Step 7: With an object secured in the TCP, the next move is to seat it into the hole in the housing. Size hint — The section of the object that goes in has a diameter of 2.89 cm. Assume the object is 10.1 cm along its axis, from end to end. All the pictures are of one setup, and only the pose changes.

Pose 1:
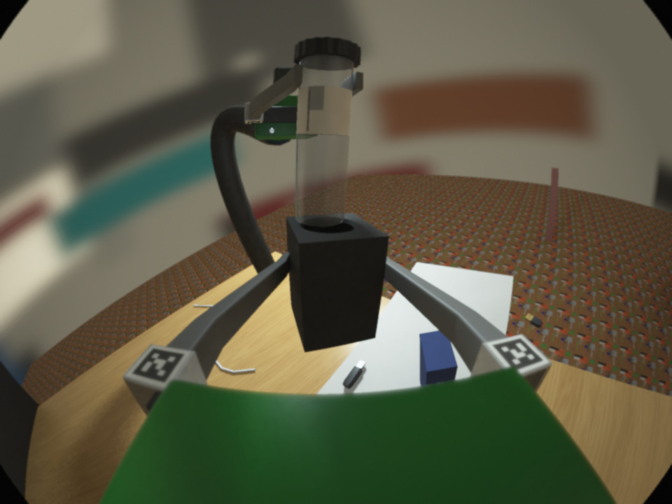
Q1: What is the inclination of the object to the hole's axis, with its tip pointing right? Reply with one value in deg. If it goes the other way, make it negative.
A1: -1
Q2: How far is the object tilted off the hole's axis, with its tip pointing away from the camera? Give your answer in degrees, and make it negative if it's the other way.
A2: 4
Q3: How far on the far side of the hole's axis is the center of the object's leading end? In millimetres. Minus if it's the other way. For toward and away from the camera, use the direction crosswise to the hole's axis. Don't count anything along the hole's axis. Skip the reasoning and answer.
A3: 1
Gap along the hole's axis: 3 mm

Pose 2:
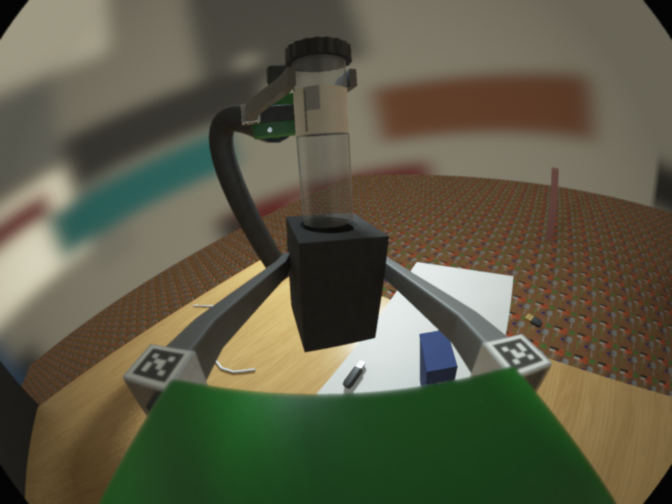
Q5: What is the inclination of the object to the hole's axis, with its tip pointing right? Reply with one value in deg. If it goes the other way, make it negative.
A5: 5
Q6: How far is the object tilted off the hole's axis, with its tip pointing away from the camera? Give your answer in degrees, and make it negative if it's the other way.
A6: 2
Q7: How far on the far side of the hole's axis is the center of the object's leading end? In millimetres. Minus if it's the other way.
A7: -3
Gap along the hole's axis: 3 mm

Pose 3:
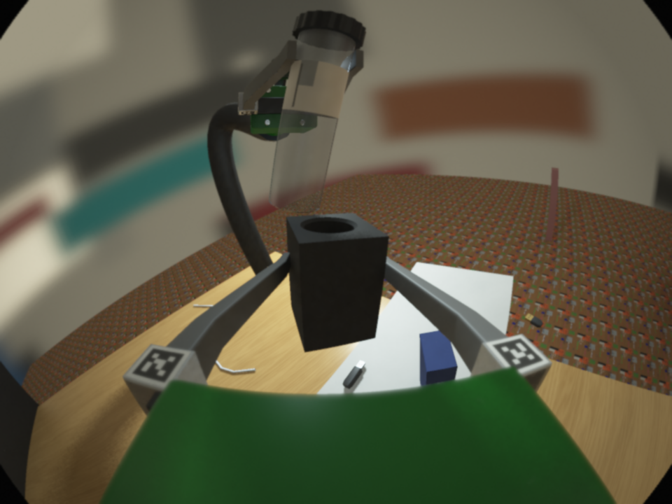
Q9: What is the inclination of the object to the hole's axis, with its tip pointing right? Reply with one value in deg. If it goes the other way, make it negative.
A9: -10
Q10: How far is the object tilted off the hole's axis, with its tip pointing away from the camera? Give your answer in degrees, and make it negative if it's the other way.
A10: 7
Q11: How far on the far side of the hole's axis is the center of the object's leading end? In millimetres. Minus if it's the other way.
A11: -7
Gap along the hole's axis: 14 mm
